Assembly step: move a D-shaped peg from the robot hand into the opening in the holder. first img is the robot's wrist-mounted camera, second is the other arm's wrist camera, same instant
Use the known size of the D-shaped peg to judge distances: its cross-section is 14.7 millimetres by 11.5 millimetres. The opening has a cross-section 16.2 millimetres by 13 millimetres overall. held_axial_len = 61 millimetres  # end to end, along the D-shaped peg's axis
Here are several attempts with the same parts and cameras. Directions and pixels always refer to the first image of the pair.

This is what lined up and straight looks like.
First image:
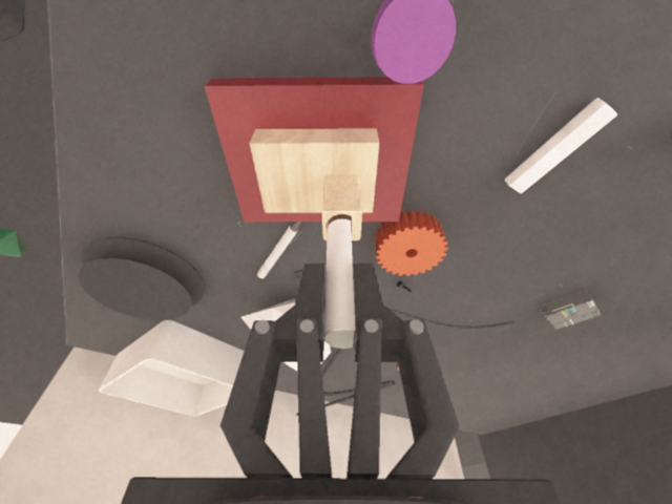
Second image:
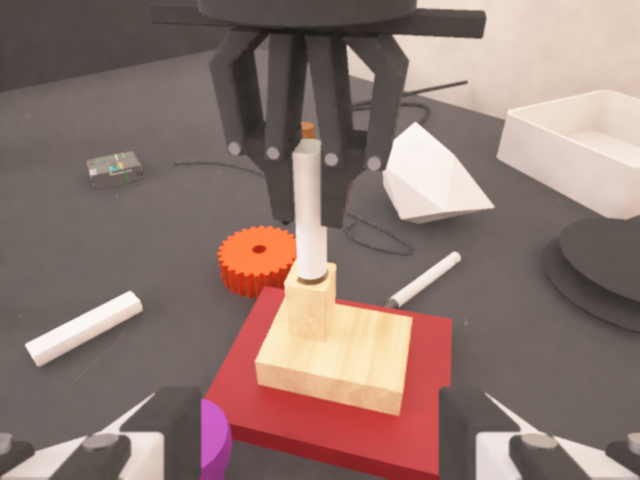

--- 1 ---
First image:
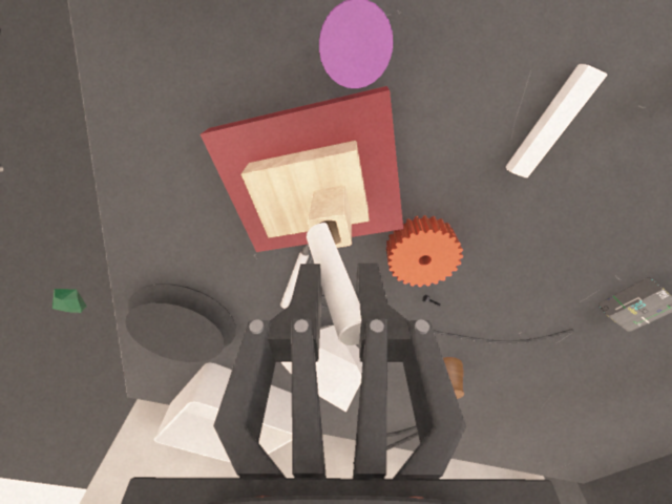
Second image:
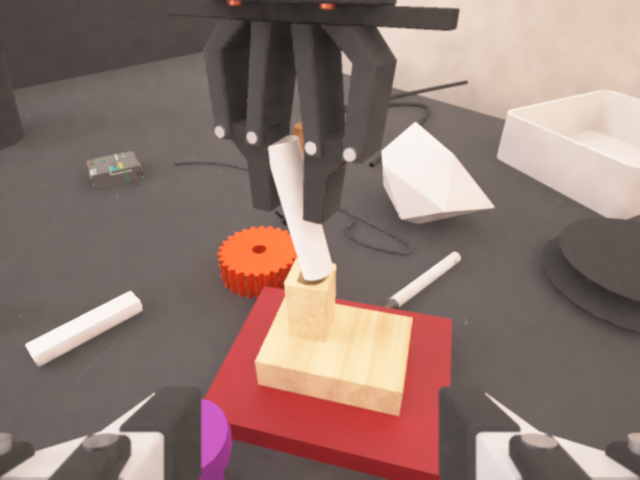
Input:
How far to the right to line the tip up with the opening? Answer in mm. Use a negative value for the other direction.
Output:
5
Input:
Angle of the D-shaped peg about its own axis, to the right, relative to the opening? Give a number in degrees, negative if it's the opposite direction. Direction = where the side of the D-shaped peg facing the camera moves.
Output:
1.4
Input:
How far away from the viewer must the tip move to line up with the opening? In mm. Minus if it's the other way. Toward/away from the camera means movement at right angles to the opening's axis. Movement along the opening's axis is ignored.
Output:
1
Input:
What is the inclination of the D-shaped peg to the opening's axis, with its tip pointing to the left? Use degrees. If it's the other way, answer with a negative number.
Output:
17.4
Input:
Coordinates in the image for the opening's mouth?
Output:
(329, 233)
